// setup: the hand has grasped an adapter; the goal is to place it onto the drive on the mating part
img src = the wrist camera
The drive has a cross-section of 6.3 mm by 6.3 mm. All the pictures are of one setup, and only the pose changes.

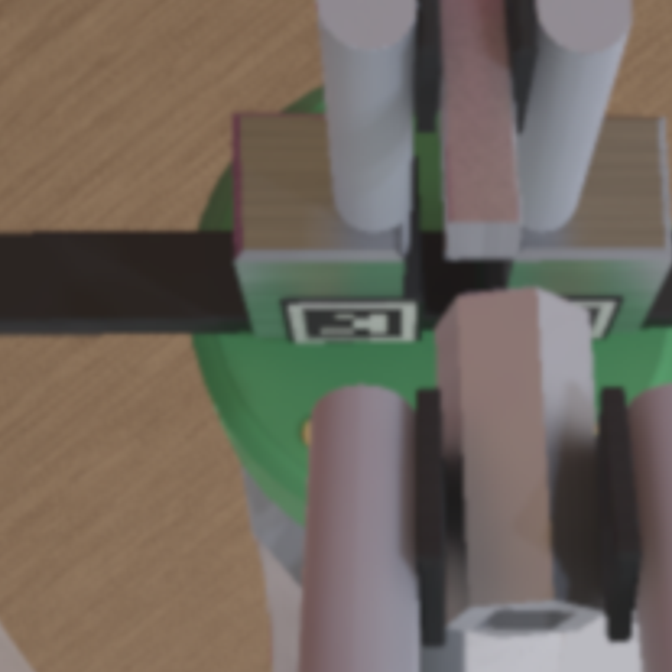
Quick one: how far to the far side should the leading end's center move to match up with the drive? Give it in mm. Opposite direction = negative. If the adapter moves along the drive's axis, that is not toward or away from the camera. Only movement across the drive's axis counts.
+3.0

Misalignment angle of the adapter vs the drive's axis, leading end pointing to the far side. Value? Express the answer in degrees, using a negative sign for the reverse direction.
-4

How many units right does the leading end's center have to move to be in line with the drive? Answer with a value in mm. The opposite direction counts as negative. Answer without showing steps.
-2.0

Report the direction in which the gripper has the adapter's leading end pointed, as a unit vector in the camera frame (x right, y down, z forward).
[-0.06, -0.97, 0.24]

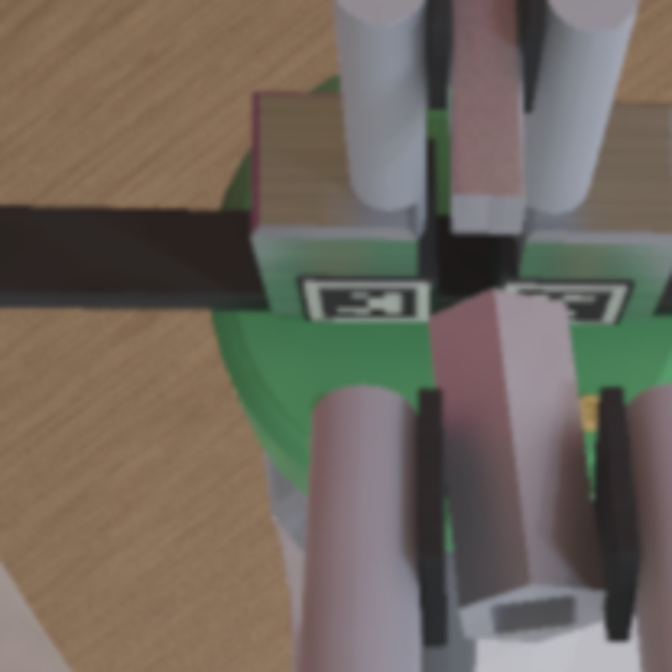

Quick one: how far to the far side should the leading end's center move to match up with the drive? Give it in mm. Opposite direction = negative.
+3.1

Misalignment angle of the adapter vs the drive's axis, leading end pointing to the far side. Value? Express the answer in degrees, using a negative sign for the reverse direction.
+4

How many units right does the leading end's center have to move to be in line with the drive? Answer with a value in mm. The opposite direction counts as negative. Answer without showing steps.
-0.6

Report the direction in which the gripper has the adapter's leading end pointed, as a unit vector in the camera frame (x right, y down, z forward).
[-0.14, -0.92, 0.36]

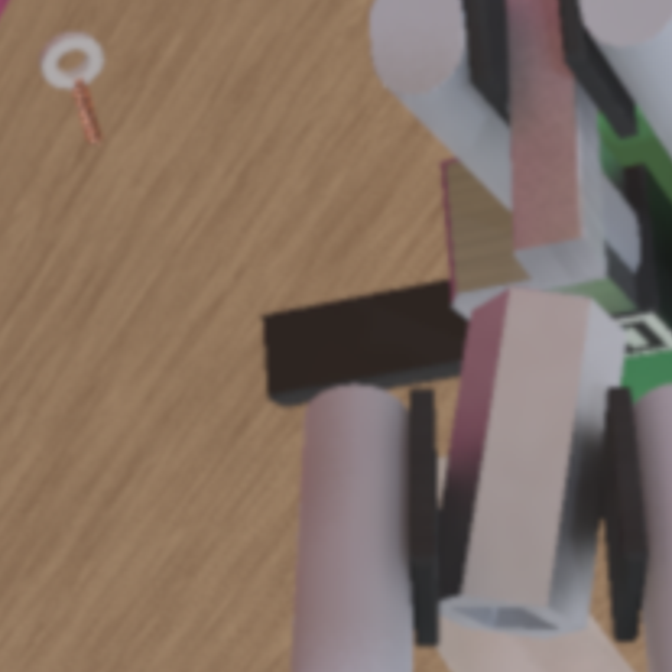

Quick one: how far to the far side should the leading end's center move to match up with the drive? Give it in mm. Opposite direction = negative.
-1.2

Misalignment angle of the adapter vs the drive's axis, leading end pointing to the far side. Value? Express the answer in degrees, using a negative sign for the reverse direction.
-3

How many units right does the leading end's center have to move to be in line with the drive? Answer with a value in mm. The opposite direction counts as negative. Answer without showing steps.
+1.1

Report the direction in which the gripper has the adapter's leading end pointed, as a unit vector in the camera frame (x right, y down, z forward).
[0.12, -0.96, 0.26]

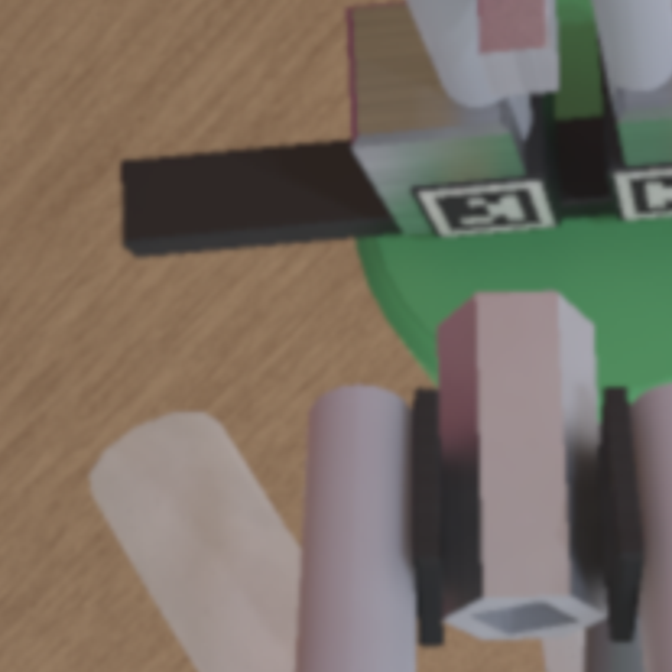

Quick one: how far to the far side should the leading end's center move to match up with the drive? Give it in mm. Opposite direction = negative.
-0.8

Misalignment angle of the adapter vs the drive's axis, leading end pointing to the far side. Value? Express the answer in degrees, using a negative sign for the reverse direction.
0

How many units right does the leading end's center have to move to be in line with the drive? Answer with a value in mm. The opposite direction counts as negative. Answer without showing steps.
+1.1

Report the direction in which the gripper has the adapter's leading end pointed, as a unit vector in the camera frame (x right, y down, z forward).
[-0.05, -0.95, 0.31]

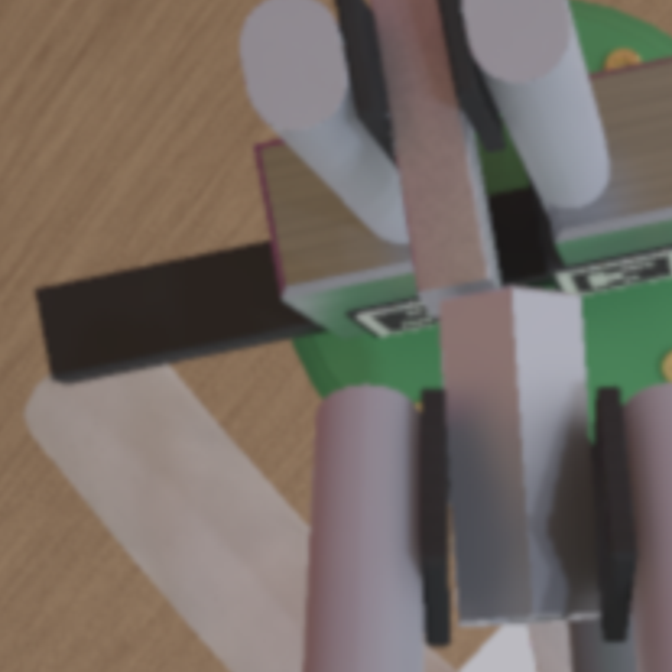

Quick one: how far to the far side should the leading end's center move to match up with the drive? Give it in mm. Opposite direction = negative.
+2.4

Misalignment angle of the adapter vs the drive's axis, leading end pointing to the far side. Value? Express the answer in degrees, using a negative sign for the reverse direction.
-7

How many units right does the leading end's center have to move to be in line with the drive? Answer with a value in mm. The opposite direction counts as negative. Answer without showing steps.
-3.8

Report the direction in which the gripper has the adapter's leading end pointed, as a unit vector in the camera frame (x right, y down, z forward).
[-0.07, -1.00, 0.07]

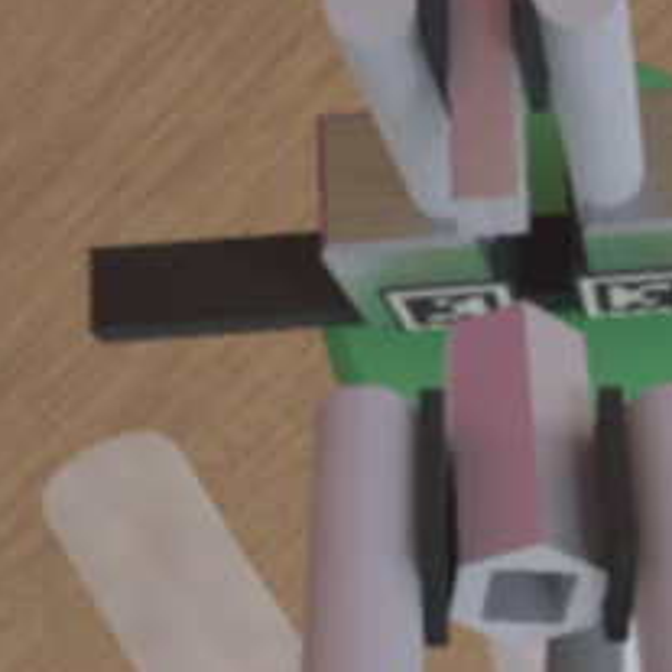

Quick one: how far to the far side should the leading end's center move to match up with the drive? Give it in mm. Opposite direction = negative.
+3.3

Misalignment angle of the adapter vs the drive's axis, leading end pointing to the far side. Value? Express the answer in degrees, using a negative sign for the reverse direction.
+19

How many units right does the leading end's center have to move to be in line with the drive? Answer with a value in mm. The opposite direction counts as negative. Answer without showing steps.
-1.5

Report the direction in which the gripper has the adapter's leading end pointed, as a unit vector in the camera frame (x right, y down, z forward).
[-0.10, -0.80, 0.60]
